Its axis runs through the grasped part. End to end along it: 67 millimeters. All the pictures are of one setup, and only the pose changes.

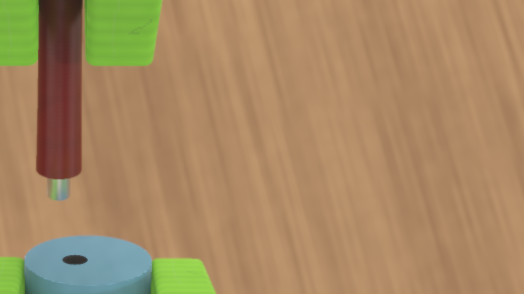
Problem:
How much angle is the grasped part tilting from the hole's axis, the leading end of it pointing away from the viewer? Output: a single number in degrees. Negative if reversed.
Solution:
9

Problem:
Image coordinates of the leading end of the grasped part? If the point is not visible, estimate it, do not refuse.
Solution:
(58, 195)

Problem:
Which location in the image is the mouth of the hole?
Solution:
(74, 259)

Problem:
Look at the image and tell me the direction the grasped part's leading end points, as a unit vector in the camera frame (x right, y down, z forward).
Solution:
[-0.03, 0.85, 0.52]

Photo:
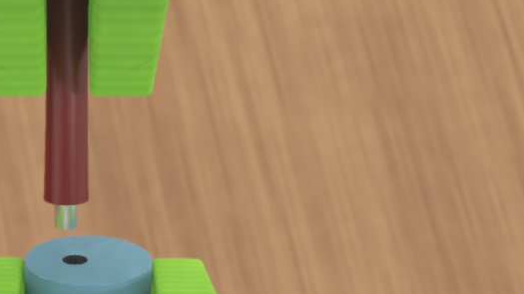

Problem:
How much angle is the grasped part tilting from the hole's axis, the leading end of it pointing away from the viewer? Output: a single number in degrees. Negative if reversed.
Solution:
-2

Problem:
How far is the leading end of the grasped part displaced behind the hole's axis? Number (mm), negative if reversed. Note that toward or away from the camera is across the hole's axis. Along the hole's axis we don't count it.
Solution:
-0.5

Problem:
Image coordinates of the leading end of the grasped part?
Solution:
(65, 226)

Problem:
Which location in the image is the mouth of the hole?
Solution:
(74, 259)

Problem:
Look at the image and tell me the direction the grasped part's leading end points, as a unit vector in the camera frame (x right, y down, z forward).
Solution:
[-0.01, 0.94, 0.35]

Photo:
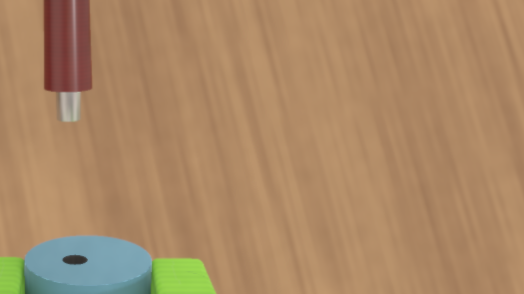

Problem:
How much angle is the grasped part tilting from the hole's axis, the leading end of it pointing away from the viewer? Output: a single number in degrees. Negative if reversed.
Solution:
-1

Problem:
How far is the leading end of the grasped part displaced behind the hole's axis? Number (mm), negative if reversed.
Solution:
-3.2

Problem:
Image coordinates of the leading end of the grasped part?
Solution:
(68, 119)

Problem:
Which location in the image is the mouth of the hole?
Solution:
(74, 259)

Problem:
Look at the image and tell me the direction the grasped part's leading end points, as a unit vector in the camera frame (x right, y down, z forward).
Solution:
[0.01, 0.93, 0.36]

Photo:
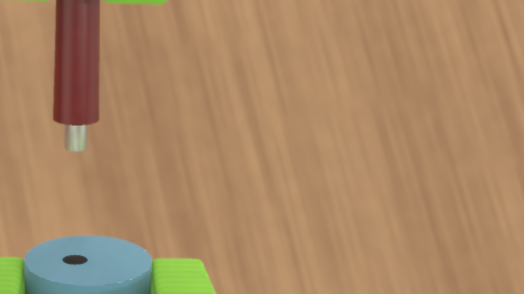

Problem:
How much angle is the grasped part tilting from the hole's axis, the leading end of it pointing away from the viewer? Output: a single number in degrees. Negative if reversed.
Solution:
3

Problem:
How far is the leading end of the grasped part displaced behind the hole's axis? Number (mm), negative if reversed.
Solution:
0.3

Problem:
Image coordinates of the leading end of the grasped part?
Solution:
(75, 147)

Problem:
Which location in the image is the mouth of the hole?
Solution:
(74, 259)

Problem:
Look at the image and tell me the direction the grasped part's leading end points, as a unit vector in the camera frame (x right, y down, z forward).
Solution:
[-0.02, 0.91, 0.42]

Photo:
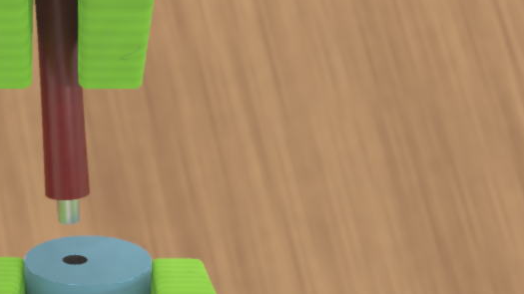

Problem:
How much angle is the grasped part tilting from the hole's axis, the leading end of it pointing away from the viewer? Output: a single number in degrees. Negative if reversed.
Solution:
0

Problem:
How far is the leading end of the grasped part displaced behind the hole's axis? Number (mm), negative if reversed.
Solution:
-0.1

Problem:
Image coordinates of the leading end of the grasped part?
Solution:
(69, 220)

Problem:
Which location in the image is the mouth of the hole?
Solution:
(74, 259)

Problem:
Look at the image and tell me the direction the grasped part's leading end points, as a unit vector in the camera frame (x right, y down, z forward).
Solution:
[0.05, 0.92, 0.38]

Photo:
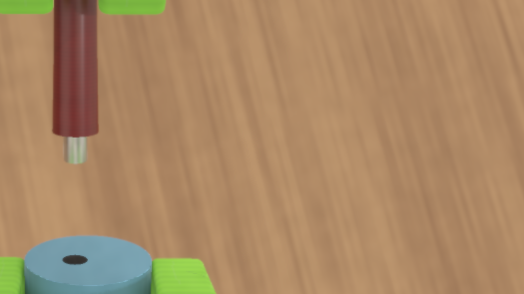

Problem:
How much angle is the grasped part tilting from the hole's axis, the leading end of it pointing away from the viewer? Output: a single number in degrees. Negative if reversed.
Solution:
0

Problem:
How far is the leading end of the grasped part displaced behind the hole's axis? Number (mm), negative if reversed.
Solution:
0.0

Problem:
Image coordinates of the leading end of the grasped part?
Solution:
(75, 160)

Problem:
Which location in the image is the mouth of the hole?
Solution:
(74, 259)

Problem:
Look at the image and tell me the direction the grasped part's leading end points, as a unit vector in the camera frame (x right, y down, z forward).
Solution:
[0.00, 0.93, 0.38]

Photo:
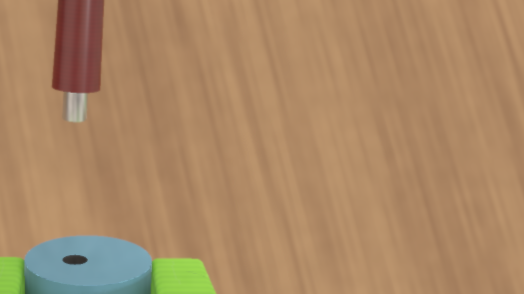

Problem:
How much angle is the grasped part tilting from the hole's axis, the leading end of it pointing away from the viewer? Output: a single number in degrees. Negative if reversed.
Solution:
0

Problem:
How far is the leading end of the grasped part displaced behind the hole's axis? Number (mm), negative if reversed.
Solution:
-3.6

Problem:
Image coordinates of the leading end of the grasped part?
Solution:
(74, 119)

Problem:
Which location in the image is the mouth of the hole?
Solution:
(74, 259)

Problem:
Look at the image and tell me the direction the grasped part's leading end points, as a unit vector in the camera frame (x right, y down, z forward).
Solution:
[-0.06, 0.93, 0.37]

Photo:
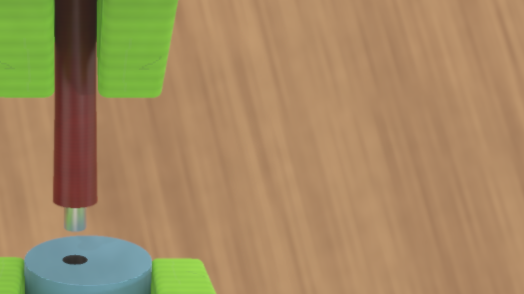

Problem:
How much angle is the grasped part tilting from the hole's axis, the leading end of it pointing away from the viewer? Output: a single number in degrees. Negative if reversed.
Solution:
0

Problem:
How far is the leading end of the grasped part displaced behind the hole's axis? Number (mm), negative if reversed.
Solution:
0.0

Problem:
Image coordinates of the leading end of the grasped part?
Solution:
(75, 227)

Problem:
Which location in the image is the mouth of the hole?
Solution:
(74, 259)

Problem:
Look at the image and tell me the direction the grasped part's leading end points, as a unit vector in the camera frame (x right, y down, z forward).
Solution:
[-0.01, 0.93, 0.38]
